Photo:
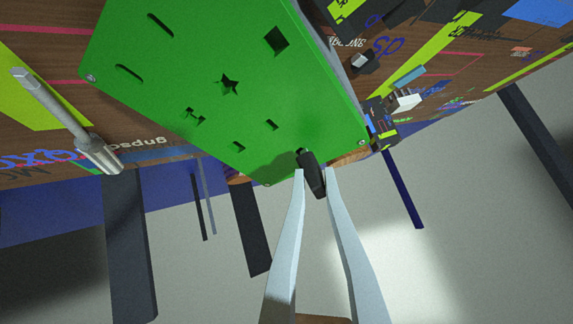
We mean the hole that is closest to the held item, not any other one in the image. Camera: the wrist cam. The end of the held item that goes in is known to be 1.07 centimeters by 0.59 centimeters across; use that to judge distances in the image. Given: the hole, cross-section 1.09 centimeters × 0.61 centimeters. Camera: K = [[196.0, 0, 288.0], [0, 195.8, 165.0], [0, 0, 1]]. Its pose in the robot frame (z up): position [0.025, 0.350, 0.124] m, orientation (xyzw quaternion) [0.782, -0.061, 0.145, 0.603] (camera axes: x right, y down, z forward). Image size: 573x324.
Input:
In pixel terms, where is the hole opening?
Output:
(301, 152)
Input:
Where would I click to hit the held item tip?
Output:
(305, 153)
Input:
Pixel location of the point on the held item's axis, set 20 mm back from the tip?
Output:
(311, 172)
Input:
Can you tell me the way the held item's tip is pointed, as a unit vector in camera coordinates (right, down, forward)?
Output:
[-0.17, -0.67, 0.72]
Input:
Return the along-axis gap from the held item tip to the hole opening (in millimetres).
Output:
2.0
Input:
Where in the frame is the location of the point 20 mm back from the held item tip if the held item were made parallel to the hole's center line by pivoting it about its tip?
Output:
(306, 175)
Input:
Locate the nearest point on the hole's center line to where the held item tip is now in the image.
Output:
(302, 154)
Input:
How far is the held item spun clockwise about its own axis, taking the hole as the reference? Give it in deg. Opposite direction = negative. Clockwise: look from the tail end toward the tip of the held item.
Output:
14
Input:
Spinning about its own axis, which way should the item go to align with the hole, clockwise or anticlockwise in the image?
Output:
It should go anticlockwise.
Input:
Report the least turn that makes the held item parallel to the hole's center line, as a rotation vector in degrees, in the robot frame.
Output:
[9, -8, 6]
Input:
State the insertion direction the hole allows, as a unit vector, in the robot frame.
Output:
[0.31, -0.37, -0.88]
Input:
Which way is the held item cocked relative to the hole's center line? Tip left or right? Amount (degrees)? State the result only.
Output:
10 degrees left
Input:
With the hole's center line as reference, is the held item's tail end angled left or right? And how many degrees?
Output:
10 degrees right
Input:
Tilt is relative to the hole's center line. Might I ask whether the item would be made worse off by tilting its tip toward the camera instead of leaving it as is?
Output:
No
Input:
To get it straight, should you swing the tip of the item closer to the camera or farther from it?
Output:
closer
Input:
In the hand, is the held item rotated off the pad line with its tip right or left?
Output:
left
